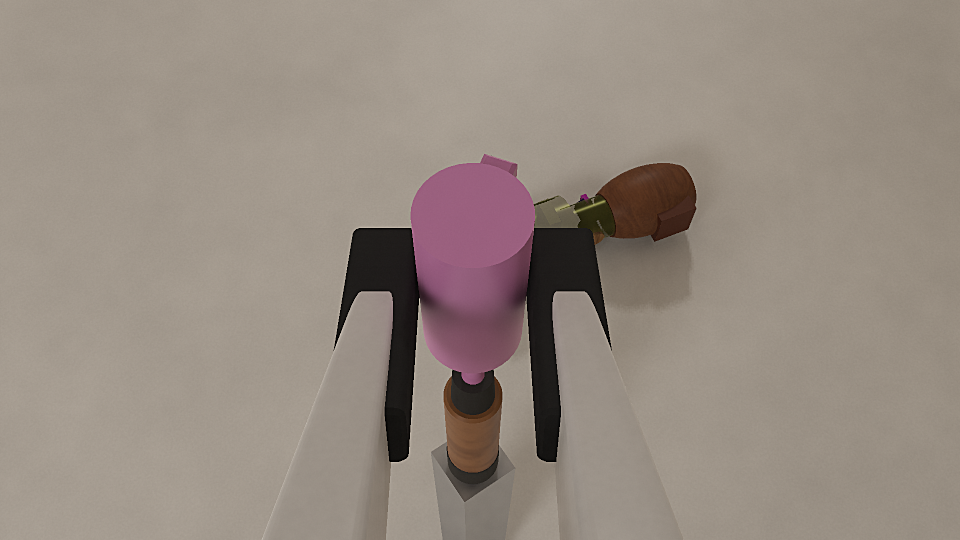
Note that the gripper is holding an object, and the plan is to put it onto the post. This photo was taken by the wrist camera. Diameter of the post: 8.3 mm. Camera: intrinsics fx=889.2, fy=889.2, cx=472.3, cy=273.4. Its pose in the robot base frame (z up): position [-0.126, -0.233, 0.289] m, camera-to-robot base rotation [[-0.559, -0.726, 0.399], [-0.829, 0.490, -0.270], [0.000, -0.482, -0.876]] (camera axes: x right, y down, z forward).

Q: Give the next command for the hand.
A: Shift the object 8.1 mm away from the camera. Then push it straight on.
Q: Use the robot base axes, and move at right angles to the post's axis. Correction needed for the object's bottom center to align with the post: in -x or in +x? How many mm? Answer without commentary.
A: +x, 6.7 mm
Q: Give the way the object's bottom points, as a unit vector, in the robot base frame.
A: [0.00, 0.00, -1.00]
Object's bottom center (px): [472, 328]
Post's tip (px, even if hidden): [473, 358]
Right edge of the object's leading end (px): [522, 328]
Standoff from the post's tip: 29.1 mm
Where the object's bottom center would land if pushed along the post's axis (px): [472, 403]
